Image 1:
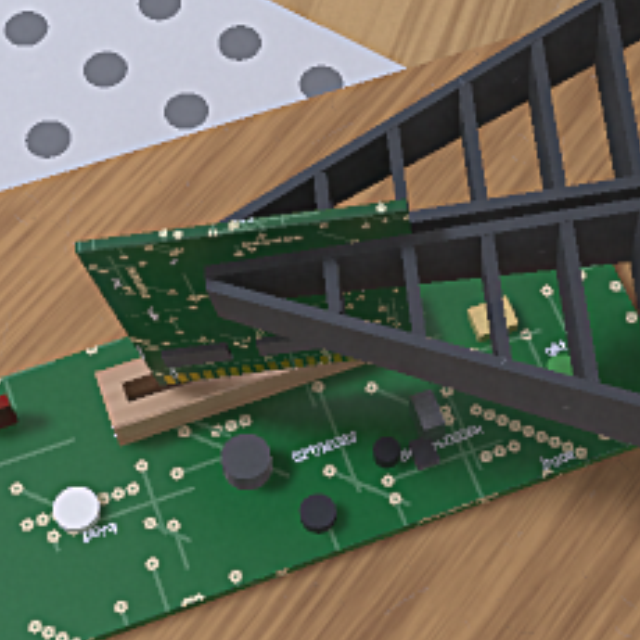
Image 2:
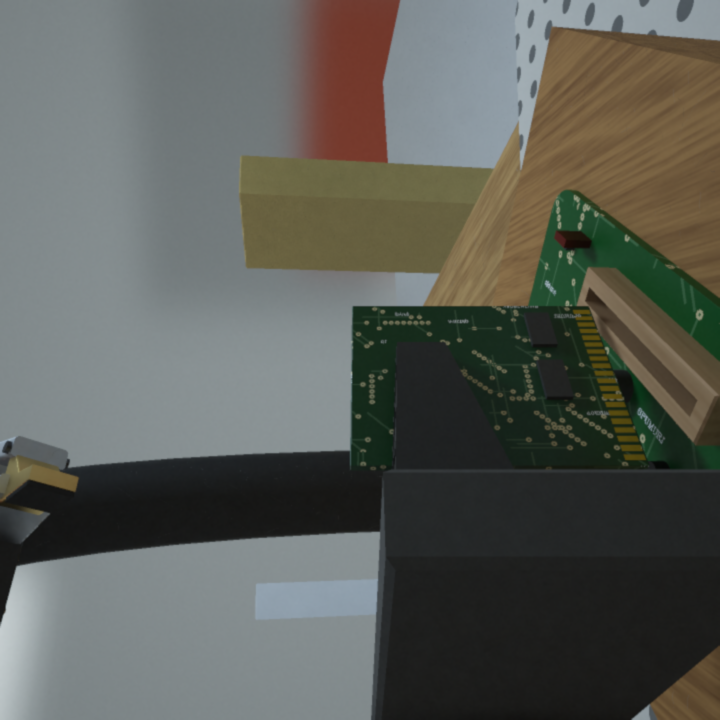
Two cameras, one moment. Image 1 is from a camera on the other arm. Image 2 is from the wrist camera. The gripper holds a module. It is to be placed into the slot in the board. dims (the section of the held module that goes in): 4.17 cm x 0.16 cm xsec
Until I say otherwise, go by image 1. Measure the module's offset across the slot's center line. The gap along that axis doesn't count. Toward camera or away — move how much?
5.1 mm away from the camera.
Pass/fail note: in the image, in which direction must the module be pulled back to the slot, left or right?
Left
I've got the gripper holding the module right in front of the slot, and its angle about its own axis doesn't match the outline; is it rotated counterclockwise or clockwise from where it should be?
It's rotated 14° clockwise from where it should be.
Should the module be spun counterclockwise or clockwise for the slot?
Counterclockwise
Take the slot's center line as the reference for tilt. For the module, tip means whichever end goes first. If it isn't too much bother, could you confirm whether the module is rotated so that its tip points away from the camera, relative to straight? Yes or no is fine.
Yes
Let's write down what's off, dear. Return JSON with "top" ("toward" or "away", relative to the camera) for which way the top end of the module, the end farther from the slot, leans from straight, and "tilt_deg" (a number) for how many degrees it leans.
{"top": "toward", "tilt_deg": 6}
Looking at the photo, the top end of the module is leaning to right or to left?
left
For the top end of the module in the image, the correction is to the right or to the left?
right
